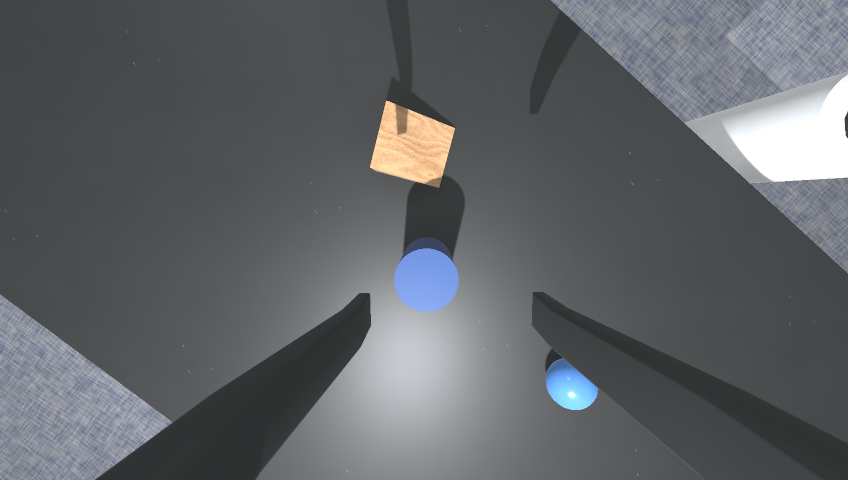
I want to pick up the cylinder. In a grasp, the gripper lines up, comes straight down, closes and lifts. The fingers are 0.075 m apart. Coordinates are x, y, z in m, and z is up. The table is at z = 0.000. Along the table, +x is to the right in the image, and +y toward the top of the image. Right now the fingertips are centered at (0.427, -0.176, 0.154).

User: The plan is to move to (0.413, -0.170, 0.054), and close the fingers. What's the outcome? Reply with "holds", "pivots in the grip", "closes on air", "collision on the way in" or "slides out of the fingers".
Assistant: holds
